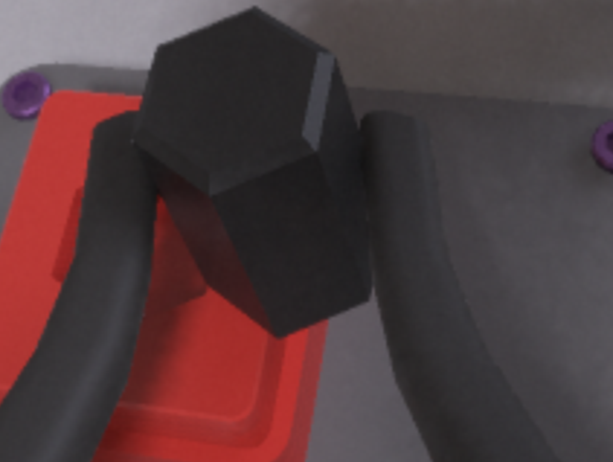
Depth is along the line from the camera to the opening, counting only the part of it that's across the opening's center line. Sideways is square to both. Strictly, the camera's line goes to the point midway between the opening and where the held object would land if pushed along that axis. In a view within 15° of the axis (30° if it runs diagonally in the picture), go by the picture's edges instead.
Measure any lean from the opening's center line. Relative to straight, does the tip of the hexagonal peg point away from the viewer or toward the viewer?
toward
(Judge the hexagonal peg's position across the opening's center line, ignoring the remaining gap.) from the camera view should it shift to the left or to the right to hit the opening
to the left
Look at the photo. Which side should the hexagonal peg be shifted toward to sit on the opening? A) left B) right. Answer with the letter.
A
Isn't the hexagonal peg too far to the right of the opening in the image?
Yes
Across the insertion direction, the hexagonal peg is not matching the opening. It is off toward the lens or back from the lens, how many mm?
Toward the lens, 10.0 mm.
